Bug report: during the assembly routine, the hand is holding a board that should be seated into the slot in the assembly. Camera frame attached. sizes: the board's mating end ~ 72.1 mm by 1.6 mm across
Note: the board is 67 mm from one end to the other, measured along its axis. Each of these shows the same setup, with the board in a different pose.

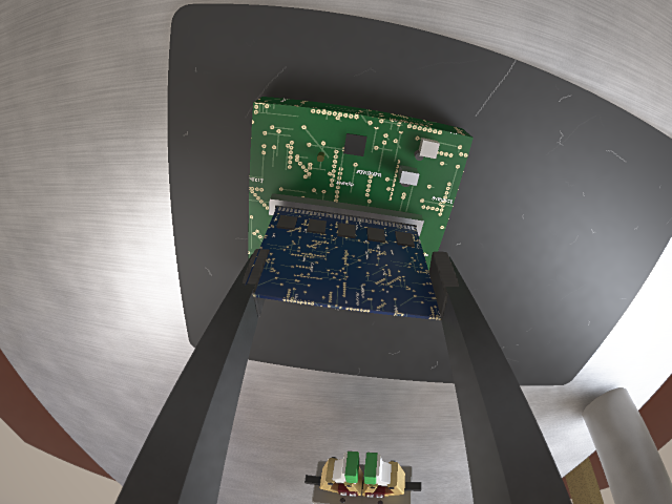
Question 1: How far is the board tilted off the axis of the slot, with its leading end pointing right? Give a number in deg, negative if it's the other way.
0

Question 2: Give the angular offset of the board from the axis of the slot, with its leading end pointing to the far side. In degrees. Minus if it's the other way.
0

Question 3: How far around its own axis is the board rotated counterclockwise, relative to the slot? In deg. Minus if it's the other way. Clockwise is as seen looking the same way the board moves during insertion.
0
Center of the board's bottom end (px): (346, 217)
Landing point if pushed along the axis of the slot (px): (346, 217)

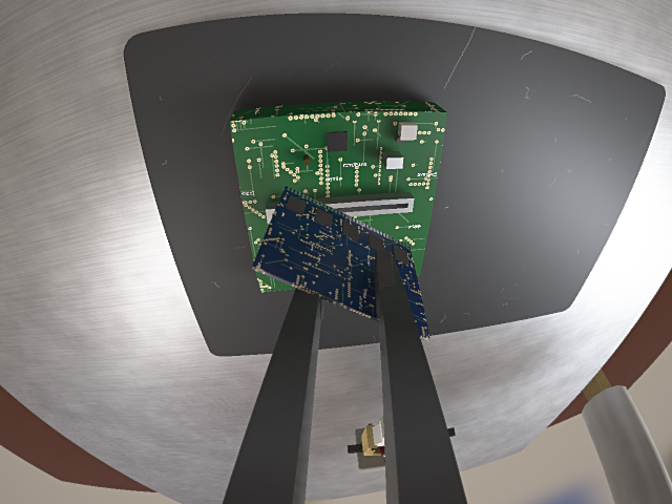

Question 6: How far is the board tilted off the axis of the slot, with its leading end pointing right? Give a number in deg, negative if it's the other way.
8

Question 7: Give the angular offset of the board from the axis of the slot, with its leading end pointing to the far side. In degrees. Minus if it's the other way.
9

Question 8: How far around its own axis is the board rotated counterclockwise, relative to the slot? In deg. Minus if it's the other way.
-28
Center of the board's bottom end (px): (349, 217)
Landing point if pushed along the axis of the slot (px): (346, 207)
